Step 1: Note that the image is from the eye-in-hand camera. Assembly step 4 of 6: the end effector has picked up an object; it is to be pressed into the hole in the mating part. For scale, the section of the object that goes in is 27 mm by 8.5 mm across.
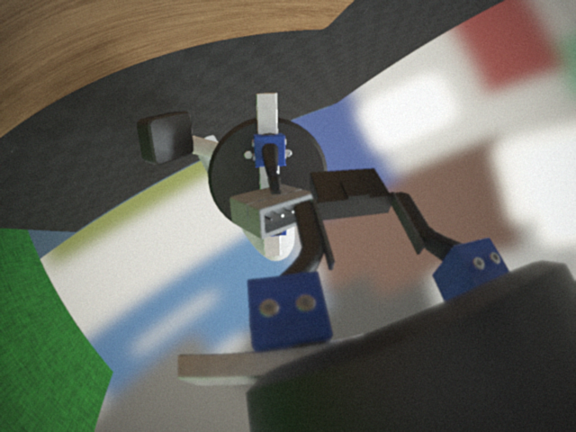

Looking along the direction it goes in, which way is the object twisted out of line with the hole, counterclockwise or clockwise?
It's twisted 11° counterclockwise out of line.
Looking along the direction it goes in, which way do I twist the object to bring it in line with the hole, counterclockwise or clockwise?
Twist it 11° clockwise.
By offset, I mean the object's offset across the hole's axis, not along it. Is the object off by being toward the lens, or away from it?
Away from the lens, 7 mm.
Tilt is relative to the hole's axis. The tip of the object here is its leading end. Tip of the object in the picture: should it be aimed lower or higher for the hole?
lower
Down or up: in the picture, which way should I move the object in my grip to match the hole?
down
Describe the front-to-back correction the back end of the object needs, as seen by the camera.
Leaning away from the camera
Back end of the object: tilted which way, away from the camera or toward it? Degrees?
Toward the camera, 22°
